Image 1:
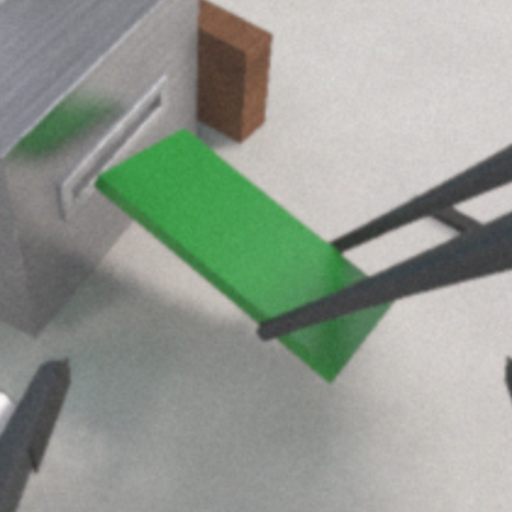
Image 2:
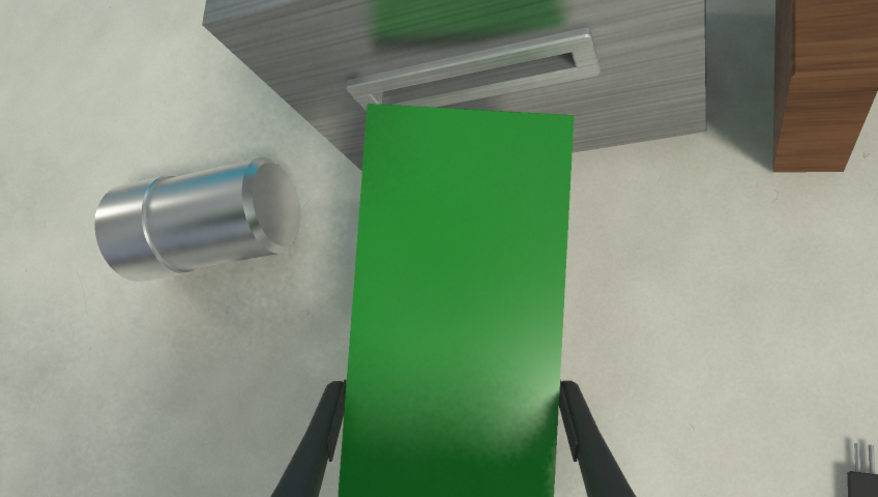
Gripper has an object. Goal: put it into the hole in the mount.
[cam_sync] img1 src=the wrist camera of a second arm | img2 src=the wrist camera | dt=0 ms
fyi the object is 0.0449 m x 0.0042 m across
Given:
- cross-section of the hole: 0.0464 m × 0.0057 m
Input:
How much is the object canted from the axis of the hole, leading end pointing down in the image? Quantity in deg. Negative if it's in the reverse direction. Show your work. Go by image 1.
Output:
Leading end at [140, 154]
50 mm back along its center line: [271, 261]
If it were straight, that would be at [291, 220]
The difference has a component of 45.8 px down in the image
At about 3.53 px/mm, that's 45.8 / 3.53 = 13.0 mm
Its tail end leans asin(13.0 / 50) = 15° that way, so its leading end points up in the image
=> -15

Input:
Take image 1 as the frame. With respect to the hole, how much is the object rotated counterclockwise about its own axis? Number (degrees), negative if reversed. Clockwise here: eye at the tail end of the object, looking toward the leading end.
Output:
-20

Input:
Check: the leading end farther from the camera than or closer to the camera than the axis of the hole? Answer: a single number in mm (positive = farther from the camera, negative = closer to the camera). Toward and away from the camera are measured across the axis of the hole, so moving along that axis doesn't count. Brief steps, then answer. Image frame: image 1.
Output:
Image 1: leading end at [140, 154], hole at [119, 145]
Image 2: leading end at [470, 111], hole at [469, 82]
Let g be the gap along the axis, d the offset away from image 1's camera, and s the offset downward in image 1
s ≈ 0.0 mm
In image 1 it looks 6.9 mm out along the axis: 0.91 g + 0.41 d = 6.9
In image 2 it looks 0.1 mm across the axis (right is positive): 0.84 d - 0.54 s = 0.1
Solving: g = 7.5 mm, d = 0.1 mm
=> 0.1

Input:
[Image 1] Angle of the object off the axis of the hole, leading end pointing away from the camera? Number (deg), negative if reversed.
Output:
-5

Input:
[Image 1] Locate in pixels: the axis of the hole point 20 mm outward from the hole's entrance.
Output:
[177, 170]

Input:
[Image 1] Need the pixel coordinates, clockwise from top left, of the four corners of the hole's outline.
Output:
[160, 93], [160, 106], [74, 202], [72, 188]

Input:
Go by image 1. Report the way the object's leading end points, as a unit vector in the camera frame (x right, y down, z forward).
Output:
[-0.77, -0.61, 0.18]

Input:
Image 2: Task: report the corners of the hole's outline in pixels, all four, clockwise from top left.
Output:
[370, 95], [571, 53], [576, 68], [381, 107]

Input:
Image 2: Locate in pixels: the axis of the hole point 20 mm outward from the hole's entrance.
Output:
[469, 162]

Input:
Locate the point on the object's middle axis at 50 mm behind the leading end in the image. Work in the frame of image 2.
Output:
[455, 340]

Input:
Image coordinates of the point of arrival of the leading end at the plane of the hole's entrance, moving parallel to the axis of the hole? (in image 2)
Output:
[470, 82]

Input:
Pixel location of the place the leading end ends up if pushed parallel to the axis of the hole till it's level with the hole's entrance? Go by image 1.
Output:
[119, 145]
